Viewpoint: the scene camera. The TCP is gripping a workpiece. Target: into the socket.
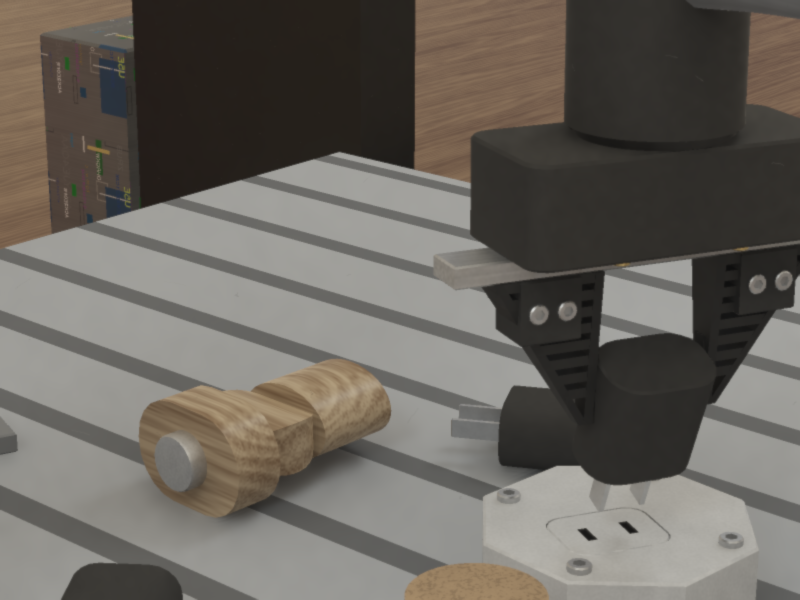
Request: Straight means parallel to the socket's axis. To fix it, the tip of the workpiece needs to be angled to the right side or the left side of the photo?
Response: It needs to be angled to the right side.
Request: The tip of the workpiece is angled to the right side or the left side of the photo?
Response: It is angled to the left side.
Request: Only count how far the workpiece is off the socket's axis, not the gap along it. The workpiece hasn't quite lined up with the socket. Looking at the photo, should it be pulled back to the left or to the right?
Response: It should be pulled back to the left.
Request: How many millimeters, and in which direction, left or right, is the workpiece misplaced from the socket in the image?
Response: 2.0 mm, right
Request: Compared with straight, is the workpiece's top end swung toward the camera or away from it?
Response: The top end is swung toward the camera.
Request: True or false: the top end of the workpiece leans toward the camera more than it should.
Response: True
